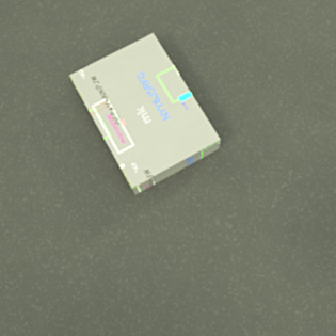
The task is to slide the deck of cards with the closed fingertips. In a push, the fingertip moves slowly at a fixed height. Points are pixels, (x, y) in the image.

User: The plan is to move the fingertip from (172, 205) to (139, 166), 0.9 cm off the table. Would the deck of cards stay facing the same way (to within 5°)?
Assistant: No.
